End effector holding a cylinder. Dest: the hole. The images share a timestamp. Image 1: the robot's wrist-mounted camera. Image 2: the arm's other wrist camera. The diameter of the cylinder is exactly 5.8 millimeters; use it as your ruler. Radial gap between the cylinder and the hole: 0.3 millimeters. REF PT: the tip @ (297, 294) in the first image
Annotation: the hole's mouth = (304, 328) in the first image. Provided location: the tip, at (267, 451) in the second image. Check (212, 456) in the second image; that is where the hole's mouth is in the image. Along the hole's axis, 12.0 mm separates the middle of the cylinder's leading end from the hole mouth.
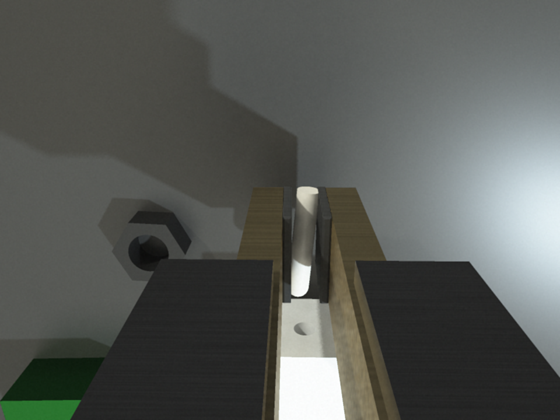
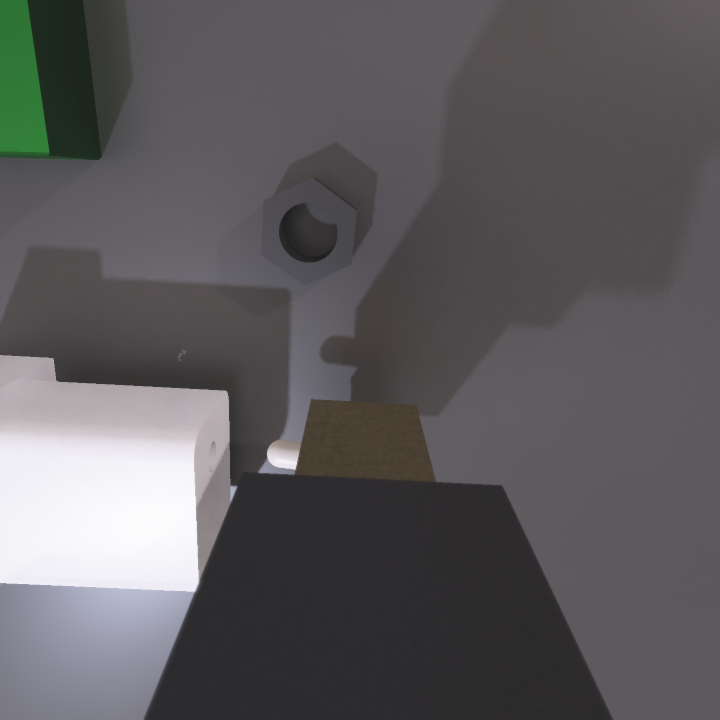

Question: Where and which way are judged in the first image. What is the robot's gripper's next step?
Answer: Tilt the cylinder's tail end 5° to the left, pivoting on its tip. Move the cylinder 2 mm to the right and 1 mm further from the camera. Then guide it straight in.
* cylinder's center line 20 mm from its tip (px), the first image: (304, 229)
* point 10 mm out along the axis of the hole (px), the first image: (305, 298)
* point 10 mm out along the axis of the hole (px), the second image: (258, 458)
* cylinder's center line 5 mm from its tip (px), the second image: (291, 454)
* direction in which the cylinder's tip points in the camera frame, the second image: [-0.99, -0.14, -0.05]
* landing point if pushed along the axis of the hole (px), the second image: (210, 448)
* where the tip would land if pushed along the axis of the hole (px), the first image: (296, 331)
